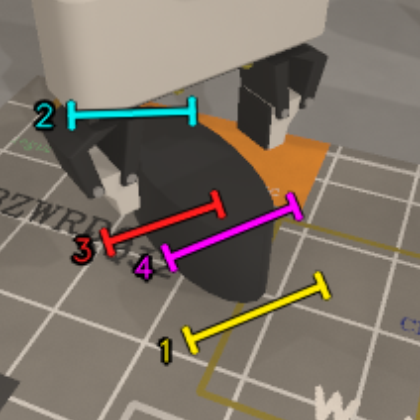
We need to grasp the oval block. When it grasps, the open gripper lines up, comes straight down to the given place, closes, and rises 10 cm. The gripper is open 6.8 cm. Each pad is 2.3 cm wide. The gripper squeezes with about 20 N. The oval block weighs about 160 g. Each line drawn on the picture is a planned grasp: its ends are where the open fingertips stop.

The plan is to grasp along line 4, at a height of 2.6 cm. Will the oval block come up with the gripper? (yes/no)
yes
